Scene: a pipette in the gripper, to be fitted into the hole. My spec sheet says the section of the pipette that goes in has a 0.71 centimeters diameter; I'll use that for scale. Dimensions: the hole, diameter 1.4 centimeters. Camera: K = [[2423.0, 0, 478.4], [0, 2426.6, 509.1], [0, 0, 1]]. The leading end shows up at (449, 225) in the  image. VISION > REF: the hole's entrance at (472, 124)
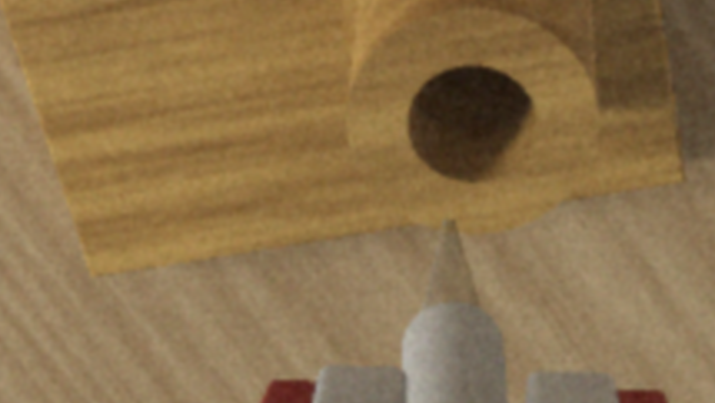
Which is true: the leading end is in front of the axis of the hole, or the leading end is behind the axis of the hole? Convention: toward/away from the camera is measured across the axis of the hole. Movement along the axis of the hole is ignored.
Behind
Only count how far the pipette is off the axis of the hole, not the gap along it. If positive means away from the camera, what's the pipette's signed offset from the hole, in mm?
+2.0 mm
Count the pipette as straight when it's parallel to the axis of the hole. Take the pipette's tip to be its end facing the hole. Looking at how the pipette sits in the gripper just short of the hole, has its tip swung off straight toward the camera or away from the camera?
Its tip has swung 5° away from the camera.
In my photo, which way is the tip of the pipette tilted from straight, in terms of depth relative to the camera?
Away from the camera
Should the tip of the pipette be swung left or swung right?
It should be swung right.
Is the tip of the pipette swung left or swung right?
It's swung left.
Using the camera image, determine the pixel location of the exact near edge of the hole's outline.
(474, 65)
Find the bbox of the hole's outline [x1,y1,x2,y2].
[407, 65, 537, 182]
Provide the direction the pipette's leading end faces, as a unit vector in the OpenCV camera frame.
[-0.03, -0.53, 0.85]
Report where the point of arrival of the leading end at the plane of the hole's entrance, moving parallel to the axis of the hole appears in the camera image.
(452, 140)
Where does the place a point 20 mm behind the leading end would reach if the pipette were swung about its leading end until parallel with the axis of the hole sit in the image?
(444, 331)
